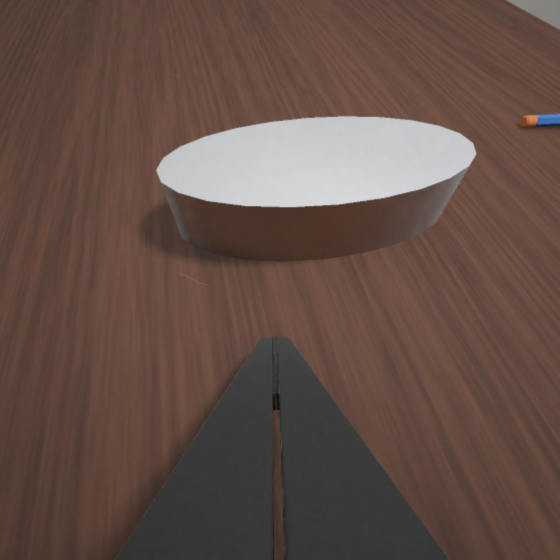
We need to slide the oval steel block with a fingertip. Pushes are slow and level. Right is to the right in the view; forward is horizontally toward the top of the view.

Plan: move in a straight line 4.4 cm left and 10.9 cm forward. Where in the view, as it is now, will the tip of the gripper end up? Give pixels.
(202, 169)

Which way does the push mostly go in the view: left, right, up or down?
up

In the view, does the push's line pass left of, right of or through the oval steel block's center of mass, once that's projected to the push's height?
Left of it

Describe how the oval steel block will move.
It slides, and turns clockwise by about 30° (seen from above).
